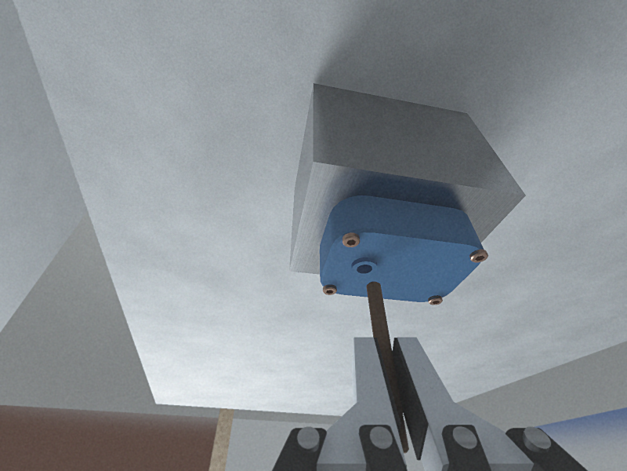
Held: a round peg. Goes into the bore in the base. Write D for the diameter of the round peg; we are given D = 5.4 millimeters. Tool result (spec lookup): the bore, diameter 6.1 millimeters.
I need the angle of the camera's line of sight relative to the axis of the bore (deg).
55.6 deg
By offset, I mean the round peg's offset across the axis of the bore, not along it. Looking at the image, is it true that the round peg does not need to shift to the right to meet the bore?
Yes
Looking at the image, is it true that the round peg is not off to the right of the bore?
No
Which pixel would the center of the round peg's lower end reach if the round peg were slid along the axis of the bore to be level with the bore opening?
(371, 270)
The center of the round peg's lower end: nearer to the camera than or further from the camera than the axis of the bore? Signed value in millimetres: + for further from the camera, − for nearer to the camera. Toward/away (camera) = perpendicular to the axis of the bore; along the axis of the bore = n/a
1.2
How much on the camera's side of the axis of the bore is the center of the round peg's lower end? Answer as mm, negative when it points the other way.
-1.2
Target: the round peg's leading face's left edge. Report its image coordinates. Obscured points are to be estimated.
(368, 284)
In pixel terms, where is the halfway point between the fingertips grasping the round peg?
(383, 353)
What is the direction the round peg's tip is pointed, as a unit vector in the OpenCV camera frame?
[0.00, -0.75, 0.66]
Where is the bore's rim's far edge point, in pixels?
(365, 273)
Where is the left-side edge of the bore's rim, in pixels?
(356, 270)
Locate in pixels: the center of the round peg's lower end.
(373, 284)
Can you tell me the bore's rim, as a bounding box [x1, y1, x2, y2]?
[356, 264, 372, 273]
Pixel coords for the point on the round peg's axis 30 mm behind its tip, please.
(386, 367)
